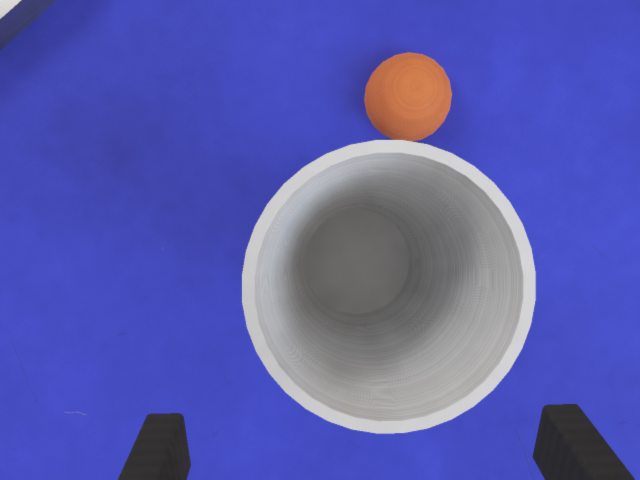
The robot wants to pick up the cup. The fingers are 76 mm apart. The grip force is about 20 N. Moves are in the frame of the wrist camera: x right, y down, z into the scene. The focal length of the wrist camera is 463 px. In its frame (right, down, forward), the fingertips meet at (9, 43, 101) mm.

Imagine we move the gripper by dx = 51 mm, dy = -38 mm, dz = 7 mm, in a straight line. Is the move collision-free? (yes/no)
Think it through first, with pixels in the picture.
Path of the gripper's tip: (363, 435) to (580, 259)
Height above the table: 131 mm to 123 mm
Nothing is in the way.
Answer: yes

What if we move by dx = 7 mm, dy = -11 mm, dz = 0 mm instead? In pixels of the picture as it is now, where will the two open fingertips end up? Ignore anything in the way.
(221, 387) and (570, 379)

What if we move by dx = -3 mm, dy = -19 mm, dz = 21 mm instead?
(198, 334) and (487, 328)

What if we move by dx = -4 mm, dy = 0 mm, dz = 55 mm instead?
(223, 369) and (448, 364)

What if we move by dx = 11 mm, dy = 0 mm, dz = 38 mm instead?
(261, 384) and (514, 378)
